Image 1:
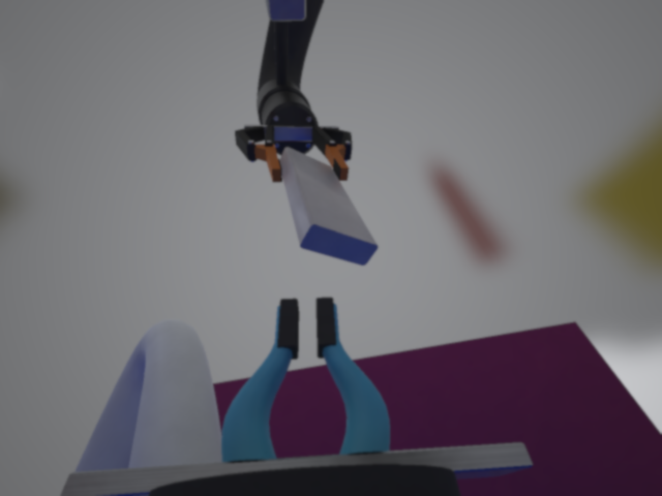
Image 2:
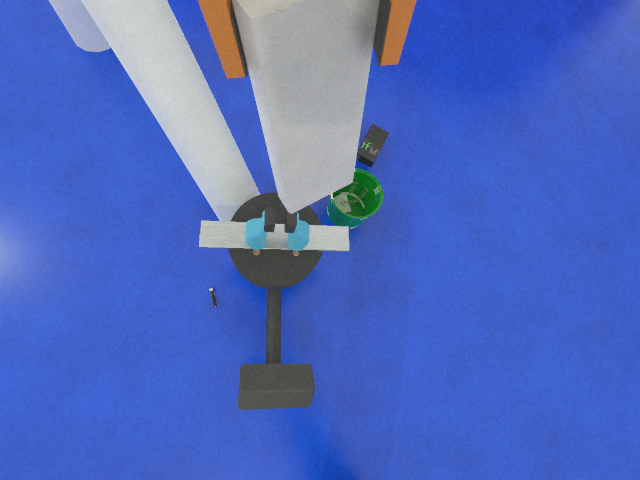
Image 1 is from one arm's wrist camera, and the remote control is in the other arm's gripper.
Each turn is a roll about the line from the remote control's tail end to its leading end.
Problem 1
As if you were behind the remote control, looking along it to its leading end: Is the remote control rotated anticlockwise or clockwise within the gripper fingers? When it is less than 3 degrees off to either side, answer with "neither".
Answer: Anticlockwise

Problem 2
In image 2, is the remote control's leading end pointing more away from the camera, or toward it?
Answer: Away

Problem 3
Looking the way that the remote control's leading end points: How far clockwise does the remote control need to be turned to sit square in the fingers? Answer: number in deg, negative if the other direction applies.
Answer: 24
